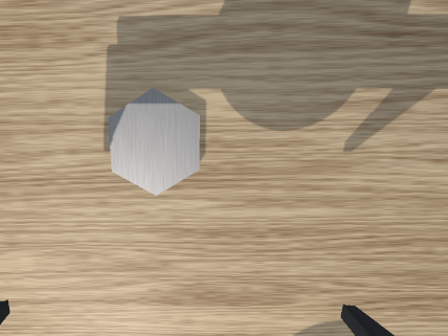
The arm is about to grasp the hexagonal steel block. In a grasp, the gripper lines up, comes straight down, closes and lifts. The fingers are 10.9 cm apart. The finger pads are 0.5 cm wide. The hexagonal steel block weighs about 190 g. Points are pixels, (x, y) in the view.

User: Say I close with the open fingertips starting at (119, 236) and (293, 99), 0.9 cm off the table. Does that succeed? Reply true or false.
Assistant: false
